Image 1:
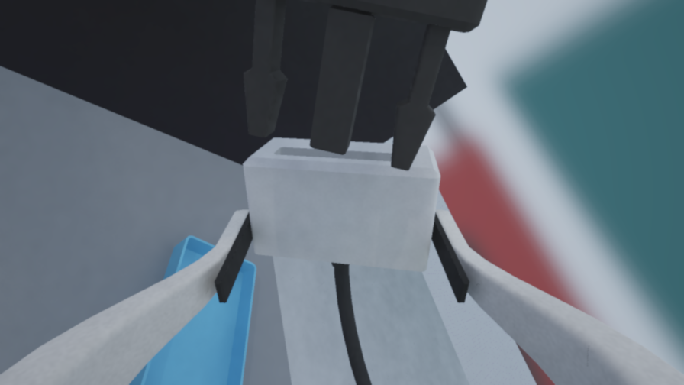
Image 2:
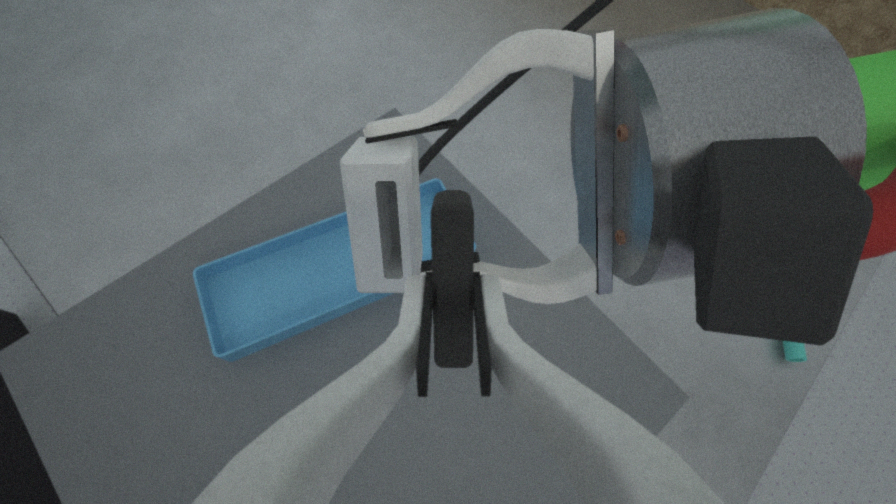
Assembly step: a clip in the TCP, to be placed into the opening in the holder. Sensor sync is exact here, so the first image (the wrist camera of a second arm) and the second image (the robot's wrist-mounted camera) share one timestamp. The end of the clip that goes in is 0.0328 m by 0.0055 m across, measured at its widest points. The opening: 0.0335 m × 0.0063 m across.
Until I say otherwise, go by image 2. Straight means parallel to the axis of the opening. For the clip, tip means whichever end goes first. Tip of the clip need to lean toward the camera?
Yes

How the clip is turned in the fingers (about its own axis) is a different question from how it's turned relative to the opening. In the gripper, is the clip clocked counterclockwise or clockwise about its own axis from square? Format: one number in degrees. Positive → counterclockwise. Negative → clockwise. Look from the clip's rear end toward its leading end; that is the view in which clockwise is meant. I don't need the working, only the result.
0

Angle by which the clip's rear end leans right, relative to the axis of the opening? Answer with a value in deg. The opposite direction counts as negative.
-2

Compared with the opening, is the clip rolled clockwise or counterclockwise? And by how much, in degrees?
0°

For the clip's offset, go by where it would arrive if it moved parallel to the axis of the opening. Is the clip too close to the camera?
Yes.

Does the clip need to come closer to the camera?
No.

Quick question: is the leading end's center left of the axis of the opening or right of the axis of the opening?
Right

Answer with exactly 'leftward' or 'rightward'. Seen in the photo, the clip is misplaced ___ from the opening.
rightward

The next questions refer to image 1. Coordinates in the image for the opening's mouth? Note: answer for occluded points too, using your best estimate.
(341, 154)

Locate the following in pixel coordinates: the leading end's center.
(329, 147)

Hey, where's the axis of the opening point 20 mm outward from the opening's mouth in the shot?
(341, 68)

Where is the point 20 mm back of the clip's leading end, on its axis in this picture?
(350, 27)

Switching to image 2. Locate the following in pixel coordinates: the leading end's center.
(452, 240)

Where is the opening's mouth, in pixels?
(389, 232)

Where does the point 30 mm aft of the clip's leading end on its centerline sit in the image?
(452, 277)

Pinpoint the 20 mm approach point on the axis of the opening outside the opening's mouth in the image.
(380, 264)

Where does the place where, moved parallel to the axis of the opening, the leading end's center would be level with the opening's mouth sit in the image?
(452, 229)

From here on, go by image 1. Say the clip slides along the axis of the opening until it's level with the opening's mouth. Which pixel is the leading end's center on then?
(330, 186)

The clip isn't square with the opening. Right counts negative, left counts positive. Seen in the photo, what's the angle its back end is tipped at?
-10°
